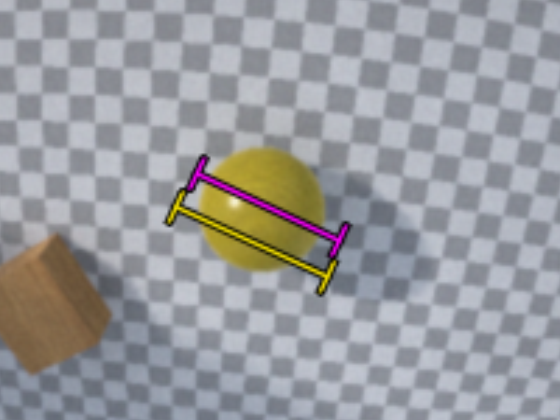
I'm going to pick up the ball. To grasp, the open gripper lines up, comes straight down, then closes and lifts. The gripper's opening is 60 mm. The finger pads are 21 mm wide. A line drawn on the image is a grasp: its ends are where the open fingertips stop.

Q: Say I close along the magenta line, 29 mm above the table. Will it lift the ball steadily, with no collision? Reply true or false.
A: true
